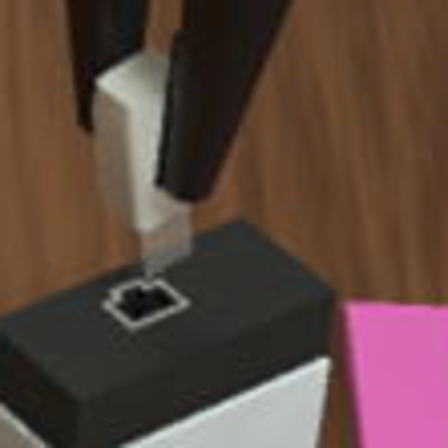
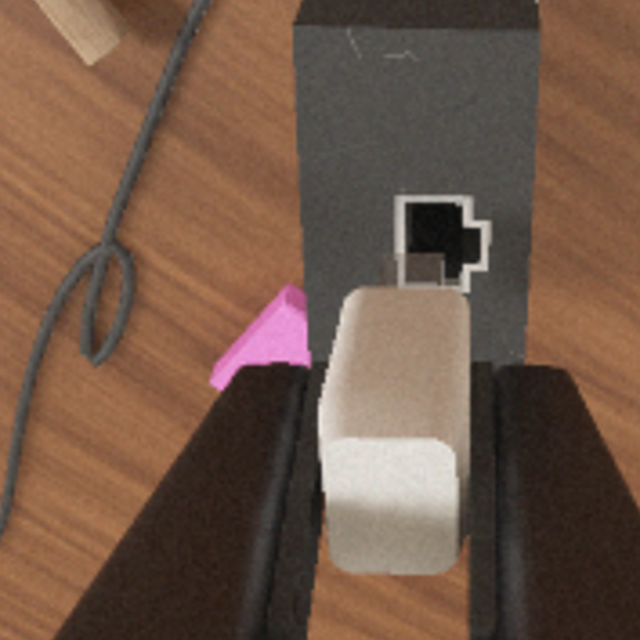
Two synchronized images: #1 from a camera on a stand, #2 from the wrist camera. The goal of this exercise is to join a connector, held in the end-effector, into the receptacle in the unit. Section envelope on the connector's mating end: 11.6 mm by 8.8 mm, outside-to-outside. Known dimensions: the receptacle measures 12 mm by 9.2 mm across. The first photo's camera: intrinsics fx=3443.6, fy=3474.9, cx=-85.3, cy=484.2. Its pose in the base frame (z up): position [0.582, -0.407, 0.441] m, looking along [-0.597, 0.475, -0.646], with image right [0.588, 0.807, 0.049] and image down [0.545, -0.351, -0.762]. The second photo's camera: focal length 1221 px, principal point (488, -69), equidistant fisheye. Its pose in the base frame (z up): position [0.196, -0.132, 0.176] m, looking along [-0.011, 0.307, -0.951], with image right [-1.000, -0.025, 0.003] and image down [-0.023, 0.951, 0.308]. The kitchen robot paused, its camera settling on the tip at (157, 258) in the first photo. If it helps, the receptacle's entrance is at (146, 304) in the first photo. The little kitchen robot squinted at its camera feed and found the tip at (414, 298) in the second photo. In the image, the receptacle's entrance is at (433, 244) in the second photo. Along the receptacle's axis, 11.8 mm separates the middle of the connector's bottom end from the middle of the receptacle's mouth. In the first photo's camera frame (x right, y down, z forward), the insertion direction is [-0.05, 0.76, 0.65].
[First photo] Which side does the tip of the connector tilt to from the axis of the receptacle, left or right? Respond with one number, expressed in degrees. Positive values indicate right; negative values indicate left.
8.5
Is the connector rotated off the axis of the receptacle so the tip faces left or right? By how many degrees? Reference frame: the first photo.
Right, 8.5°
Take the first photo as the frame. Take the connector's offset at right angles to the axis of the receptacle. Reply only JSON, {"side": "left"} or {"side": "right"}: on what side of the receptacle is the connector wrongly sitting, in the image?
{"side": "right"}
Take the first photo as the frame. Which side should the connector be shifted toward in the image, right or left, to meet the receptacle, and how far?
Left, 1.2 mm
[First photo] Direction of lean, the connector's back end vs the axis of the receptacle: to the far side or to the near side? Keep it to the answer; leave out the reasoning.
Near side
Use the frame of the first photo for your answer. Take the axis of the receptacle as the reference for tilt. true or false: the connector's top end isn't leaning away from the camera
true
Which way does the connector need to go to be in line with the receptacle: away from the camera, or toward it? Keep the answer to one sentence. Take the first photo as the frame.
It needs to go away from the camera.
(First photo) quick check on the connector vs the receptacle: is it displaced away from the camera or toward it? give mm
toward the camera, 1.3 mm
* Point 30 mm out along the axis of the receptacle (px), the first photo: (161, 172)
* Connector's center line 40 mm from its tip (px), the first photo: (143, 94)
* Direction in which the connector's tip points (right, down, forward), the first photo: [0.12, 0.68, 0.73]
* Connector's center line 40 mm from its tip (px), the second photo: (393, 484)
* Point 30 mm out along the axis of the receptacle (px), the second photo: (423, 400)
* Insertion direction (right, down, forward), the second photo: [0.00, -0.31, 0.95]
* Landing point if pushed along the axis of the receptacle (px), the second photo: (419, 243)
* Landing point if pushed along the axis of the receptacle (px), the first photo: (151, 309)
